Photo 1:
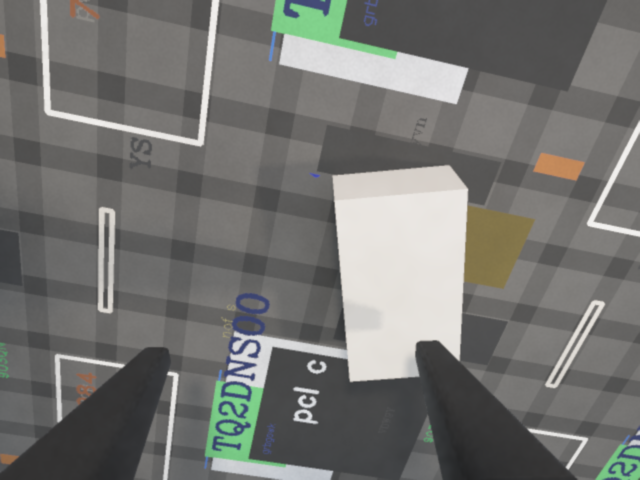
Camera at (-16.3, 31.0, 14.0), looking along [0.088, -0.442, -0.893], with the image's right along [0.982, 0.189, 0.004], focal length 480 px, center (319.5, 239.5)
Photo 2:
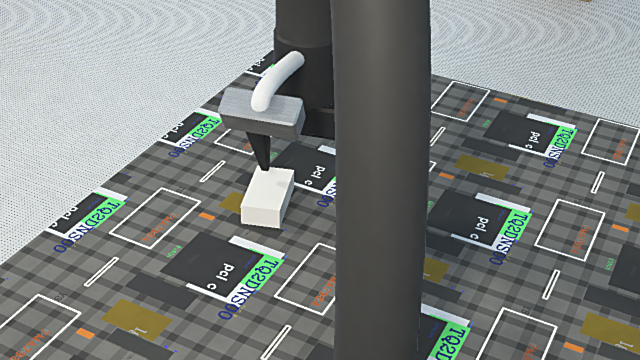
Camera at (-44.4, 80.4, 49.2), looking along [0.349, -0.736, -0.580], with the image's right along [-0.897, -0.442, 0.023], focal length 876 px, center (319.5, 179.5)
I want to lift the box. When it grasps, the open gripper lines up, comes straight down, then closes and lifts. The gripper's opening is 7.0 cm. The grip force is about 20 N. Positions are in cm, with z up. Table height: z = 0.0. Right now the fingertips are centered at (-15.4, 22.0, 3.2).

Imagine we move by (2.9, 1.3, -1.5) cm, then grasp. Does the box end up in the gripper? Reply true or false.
true

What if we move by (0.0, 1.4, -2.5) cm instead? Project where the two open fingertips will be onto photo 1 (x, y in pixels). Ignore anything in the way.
(193, 270) and (412, 264)

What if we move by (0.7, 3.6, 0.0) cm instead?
(203, 248) and (480, 241)

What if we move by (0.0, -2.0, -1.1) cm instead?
(176, 380) and (392, 375)

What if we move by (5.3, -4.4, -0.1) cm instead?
(321, 477) and (530, 473)

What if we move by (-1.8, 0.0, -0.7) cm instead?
(113, 329) and (350, 324)

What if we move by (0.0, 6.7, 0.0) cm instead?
(185, 125) and (498, 116)

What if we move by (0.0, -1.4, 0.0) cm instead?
(167, 391) and (402, 385)
